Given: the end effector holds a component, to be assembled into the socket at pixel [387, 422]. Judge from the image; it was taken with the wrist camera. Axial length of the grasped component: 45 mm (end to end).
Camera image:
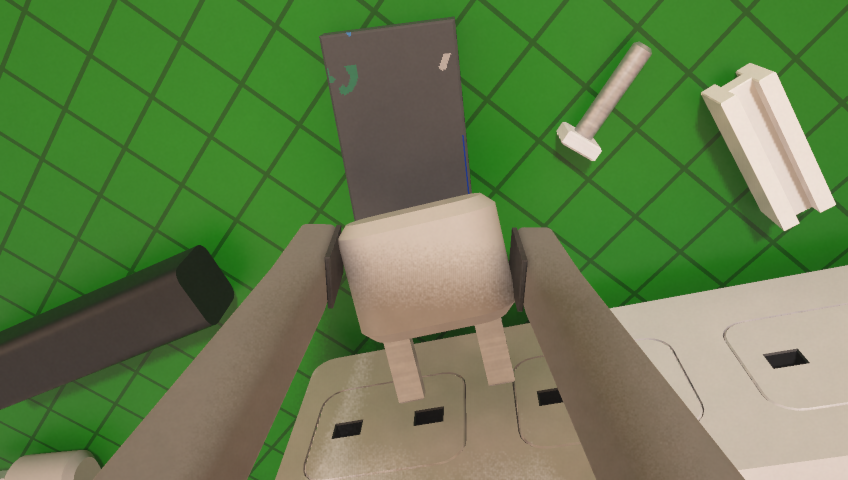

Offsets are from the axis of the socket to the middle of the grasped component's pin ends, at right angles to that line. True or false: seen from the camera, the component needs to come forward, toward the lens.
False

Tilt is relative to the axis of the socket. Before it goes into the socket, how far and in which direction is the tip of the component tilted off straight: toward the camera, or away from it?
16° toward the camera

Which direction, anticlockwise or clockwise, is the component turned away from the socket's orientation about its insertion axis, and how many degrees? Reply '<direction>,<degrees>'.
anticlockwise,3

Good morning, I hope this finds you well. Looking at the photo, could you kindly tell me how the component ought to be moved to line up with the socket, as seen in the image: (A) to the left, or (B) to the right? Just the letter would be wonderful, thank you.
A

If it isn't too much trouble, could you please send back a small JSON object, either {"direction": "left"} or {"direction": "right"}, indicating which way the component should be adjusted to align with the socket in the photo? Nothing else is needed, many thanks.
{"direction": "left"}

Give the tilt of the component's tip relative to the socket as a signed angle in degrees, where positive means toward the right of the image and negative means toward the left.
-4°

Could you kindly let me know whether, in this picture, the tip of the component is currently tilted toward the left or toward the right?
The tip is tilted toward the left.
